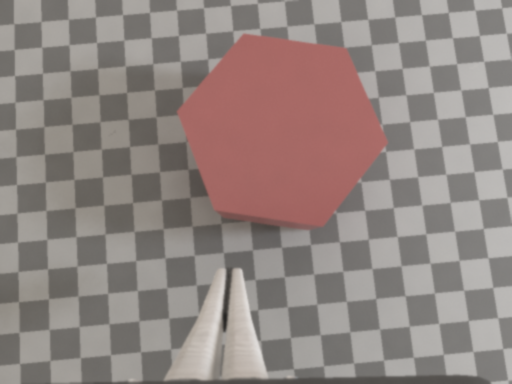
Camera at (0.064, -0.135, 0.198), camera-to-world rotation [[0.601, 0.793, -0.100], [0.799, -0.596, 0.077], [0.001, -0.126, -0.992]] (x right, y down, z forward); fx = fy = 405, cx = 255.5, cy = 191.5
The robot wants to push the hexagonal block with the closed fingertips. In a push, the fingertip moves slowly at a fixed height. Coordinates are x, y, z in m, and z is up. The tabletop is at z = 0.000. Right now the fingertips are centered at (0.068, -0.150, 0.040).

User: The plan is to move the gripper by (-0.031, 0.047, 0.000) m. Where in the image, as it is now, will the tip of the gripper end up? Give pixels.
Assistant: (278, 140)

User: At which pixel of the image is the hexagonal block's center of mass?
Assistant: (278, 141)

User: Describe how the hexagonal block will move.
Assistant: It slides along with almost no turn.
